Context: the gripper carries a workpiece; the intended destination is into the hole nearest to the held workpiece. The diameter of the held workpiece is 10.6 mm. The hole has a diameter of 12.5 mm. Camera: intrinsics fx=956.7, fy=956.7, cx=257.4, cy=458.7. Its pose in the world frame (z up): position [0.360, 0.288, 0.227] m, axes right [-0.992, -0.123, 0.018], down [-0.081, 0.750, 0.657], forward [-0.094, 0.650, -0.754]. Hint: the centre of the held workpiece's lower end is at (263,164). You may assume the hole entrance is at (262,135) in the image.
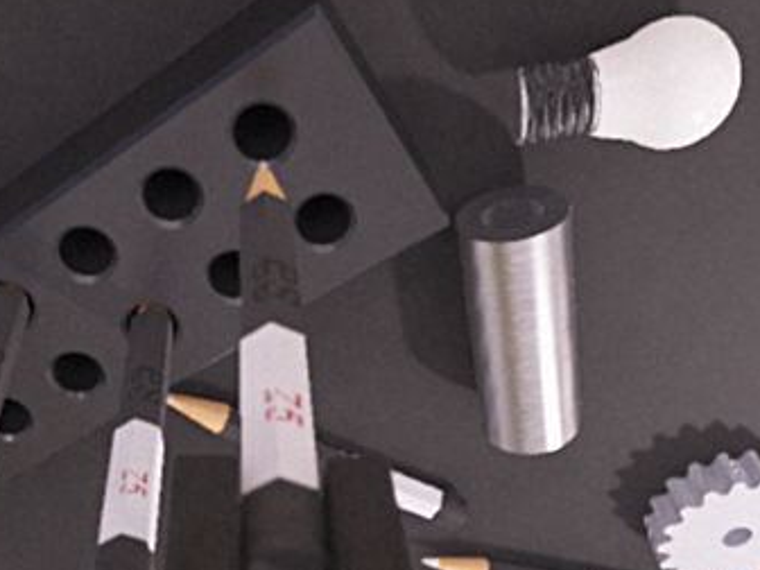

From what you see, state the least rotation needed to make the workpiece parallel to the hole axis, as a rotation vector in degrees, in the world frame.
[0, 0, 0]

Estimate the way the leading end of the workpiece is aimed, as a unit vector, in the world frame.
[0.00, 0.00, -1.00]

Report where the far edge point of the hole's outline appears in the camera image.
(263,164)

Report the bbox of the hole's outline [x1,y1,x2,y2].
[232, 105, 291, 164]

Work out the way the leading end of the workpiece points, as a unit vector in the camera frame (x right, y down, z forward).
[-0.02, -0.66, 0.75]

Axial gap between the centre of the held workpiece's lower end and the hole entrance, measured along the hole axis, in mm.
14.4 mm

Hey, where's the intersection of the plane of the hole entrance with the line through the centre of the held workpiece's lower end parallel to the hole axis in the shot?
(261,135)

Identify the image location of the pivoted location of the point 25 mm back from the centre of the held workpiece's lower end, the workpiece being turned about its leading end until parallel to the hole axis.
(266,224)
